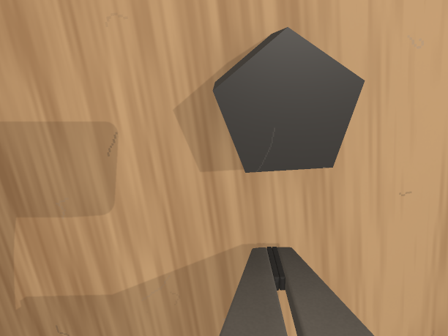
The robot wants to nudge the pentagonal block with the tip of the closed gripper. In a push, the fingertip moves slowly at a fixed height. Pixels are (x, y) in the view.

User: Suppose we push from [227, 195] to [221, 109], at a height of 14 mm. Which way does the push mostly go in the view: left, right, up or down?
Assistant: up

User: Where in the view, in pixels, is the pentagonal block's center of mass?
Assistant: [279, 102]

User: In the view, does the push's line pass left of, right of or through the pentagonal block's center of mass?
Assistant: Left of it

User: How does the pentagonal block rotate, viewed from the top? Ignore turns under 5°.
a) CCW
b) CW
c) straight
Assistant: b
